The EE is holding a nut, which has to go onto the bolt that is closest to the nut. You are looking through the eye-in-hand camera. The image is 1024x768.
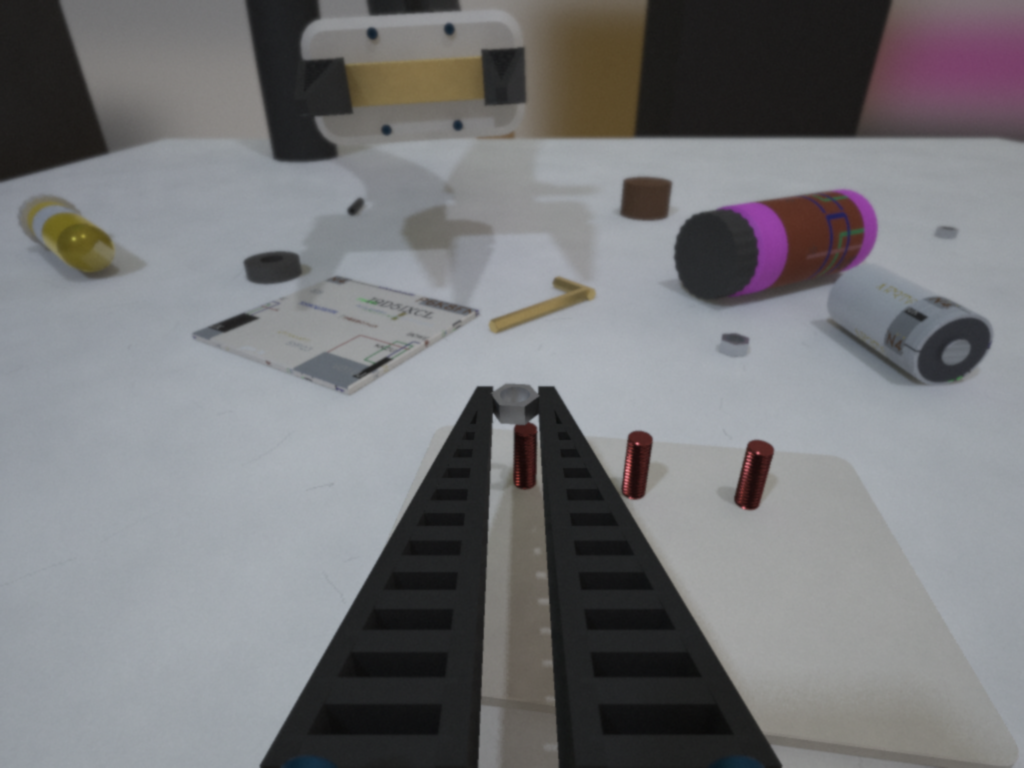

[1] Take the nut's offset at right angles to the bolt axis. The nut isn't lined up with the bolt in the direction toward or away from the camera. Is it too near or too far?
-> Too near

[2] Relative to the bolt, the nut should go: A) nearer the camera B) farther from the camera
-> B

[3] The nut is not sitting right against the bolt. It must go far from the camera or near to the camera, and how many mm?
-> Far from the camera, by 2.2 mm.

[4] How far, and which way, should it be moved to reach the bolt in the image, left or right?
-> 2.4 mm right
